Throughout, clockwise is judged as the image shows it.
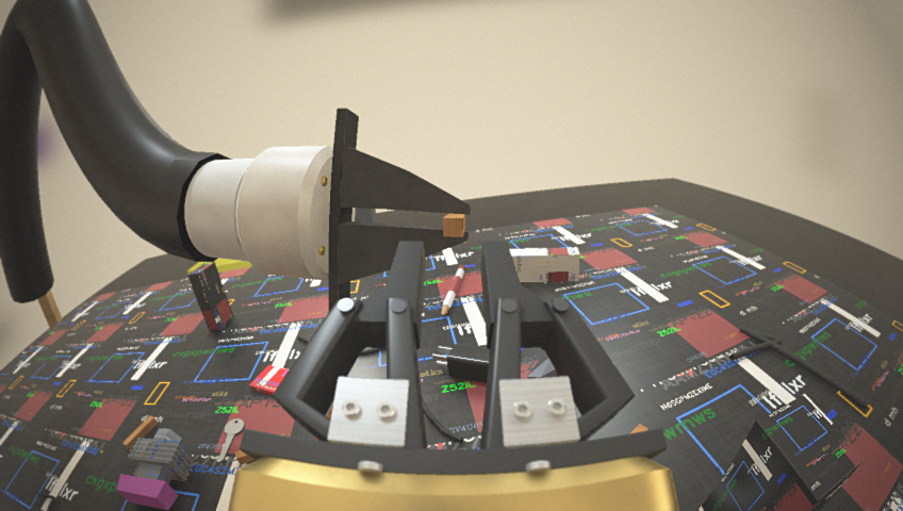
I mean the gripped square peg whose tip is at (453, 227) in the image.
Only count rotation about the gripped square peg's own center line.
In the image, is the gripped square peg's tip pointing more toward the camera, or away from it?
Toward

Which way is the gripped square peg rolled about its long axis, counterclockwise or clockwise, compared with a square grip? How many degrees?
3 degrees counterclockwise
